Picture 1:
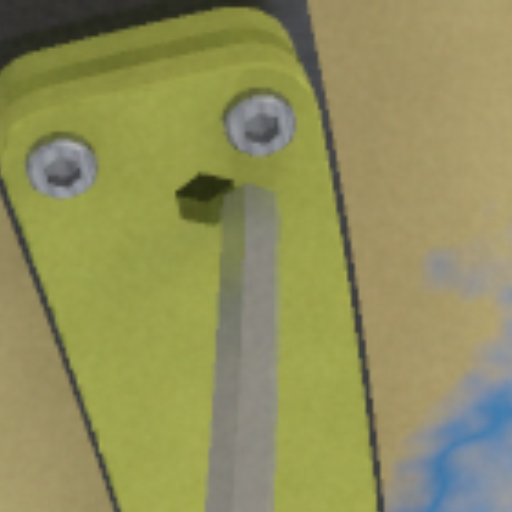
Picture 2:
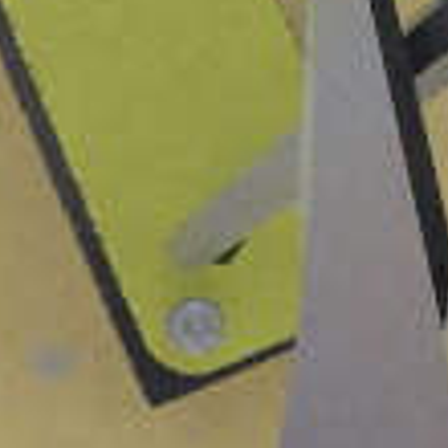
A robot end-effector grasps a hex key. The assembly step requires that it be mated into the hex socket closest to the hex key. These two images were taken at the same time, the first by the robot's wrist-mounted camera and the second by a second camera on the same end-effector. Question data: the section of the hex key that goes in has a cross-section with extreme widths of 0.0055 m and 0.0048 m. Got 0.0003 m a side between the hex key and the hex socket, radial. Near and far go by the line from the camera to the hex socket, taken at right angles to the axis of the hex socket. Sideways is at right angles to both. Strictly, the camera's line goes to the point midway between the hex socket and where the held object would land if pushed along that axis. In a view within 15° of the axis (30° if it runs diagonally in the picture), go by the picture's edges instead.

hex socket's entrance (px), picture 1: (207, 199)
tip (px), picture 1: (251, 202)
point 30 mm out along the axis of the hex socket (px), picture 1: (268, 431)
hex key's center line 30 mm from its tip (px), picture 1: (242, 466)
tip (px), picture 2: (185, 249)
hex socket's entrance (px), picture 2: (217, 239)
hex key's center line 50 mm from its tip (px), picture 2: (332, 131)
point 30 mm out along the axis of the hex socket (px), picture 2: (248, 226)
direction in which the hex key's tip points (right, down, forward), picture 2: [-0.22, 0.44, 0.87]
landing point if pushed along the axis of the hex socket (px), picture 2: (184, 250)
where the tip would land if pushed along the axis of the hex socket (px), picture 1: (249, 193)
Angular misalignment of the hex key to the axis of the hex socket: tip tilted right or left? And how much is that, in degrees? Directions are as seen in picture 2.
left, 9.5 deg
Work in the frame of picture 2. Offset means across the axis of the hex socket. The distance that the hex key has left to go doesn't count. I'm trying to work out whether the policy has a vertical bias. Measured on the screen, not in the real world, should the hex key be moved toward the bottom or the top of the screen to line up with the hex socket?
Top
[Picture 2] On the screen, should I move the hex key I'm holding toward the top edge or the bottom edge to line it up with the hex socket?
top
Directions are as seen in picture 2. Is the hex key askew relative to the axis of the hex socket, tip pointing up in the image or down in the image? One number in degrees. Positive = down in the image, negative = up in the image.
9.0
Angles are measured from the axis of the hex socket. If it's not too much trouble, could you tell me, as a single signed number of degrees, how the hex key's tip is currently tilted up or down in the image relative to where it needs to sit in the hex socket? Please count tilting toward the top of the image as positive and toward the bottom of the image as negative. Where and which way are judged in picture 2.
-9.0°
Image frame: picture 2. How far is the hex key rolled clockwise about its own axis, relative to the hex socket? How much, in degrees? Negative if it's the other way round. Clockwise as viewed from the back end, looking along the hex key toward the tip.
-1.3
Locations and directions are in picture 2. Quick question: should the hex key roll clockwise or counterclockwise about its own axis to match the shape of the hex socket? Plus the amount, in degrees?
clockwise, 1.3 deg
